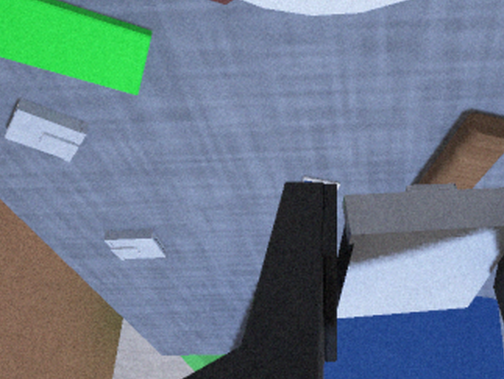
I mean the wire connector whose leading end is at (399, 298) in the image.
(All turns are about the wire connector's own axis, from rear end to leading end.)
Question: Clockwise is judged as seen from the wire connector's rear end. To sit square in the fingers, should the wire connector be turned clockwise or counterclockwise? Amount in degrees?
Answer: 8.1° clockwise
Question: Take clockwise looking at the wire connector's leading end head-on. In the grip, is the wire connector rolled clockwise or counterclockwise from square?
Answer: clockwise
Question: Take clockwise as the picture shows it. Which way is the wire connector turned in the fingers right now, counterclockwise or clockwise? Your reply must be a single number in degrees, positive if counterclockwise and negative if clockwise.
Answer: +8.1
